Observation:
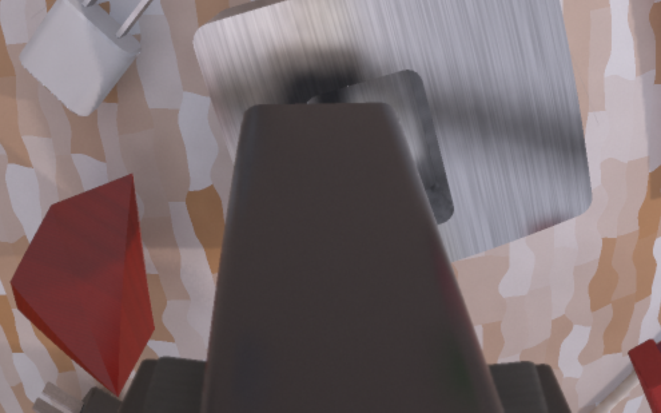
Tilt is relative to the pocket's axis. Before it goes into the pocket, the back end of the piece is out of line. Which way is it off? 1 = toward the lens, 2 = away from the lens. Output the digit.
2
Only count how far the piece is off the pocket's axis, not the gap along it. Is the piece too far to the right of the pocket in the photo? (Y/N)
N
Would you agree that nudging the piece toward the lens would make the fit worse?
Yes
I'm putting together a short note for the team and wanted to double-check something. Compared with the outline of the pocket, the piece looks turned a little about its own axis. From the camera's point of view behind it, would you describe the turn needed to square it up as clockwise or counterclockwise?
Counterclockwise
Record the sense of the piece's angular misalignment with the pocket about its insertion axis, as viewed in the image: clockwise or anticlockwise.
clockwise
